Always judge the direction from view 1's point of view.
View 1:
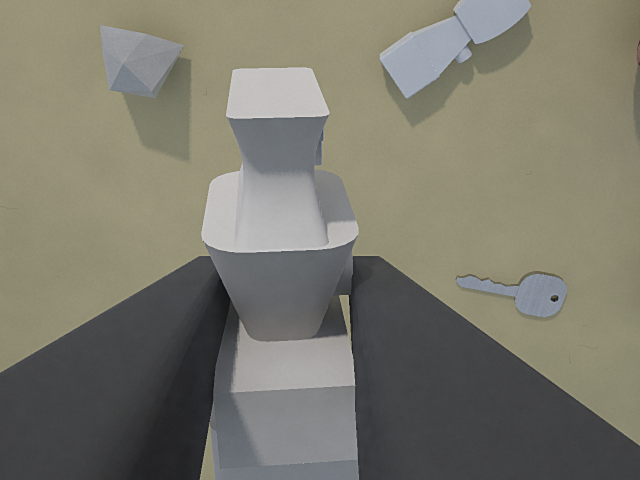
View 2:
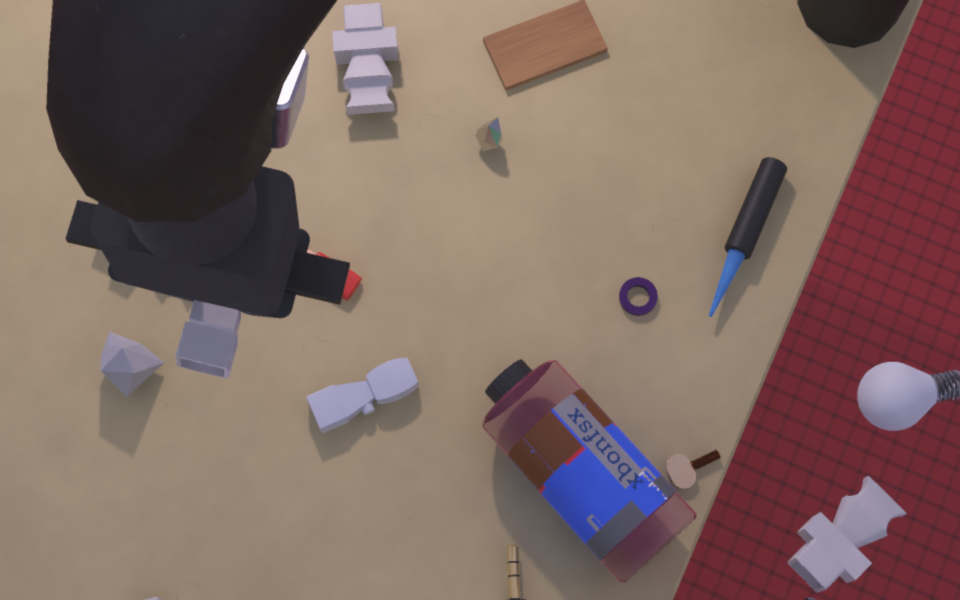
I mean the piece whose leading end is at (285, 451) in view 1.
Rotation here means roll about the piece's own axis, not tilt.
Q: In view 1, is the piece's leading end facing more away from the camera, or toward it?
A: away
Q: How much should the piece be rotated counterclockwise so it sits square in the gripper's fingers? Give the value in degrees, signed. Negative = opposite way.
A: -5
